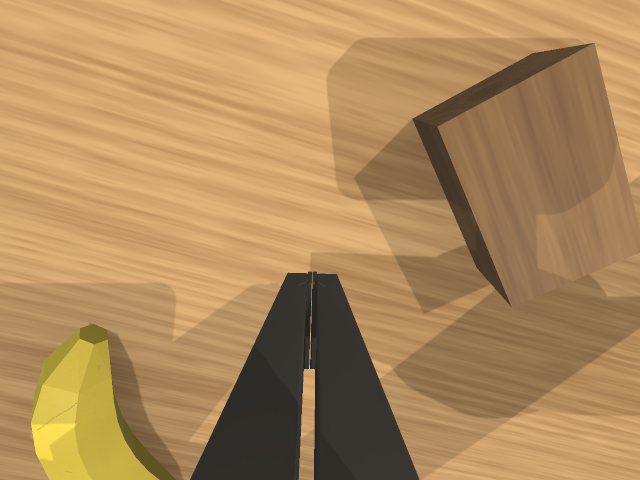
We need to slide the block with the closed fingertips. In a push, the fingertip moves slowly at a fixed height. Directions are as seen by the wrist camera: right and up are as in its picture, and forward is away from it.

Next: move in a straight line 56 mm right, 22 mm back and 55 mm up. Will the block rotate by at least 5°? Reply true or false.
true
